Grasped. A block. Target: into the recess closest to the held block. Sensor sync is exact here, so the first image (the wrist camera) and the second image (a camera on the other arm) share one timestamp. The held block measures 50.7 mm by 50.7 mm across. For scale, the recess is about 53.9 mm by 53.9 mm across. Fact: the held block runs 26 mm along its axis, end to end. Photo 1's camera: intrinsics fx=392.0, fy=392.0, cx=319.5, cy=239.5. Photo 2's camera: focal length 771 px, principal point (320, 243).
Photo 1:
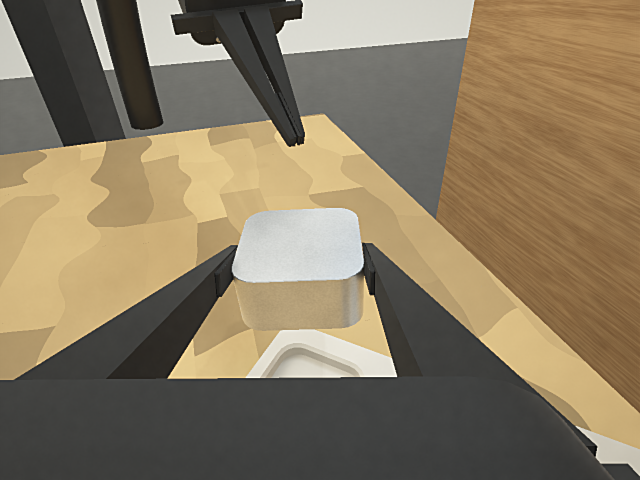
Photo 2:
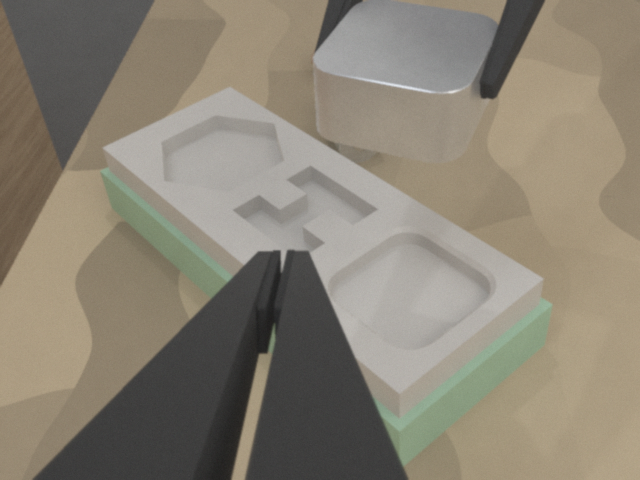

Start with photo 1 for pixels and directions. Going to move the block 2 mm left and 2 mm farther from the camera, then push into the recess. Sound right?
Not yet. Turn the block 26° clockwise, as seen from its top. Then make that move, and guide it straight in.
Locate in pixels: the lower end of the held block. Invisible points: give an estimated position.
(304, 287)
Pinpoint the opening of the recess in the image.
(306, 390)
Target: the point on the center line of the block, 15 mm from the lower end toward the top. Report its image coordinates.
(301, 261)
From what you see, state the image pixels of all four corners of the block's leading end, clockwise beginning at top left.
(256, 255), (356, 251), (365, 328), (238, 332)
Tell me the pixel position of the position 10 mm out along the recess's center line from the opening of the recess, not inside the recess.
(305, 379)
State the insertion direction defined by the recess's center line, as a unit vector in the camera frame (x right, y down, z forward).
[0.02, 0.81, 0.59]
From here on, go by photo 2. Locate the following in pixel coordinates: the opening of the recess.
(408, 282)
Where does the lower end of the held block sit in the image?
(405, 110)
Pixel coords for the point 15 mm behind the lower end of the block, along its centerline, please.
(406, 71)
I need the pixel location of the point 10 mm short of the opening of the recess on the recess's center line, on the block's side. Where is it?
(408, 265)
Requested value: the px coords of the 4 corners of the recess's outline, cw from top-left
(316, 282), (407, 221), (503, 283), (409, 355)
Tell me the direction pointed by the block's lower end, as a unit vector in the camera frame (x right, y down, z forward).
[0.05, 0.72, 0.69]
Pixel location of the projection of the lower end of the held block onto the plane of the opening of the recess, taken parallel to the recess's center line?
(403, 278)
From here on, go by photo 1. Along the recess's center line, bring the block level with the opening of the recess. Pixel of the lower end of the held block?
(311, 392)
